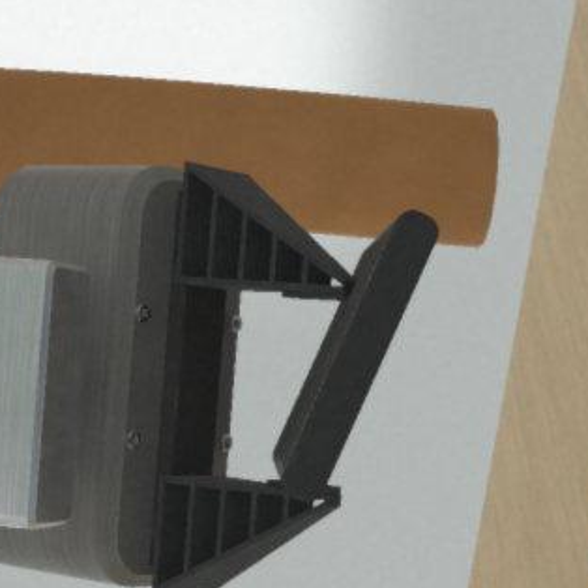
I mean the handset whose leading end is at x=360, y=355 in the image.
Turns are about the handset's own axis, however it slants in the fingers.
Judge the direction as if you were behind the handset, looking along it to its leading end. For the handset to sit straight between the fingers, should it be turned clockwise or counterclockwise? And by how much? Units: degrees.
Clockwise, 20 degrees

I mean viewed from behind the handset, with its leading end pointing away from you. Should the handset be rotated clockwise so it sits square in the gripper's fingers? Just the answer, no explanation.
Yes

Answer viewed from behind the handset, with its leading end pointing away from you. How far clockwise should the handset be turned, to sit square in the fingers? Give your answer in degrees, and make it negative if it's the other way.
20
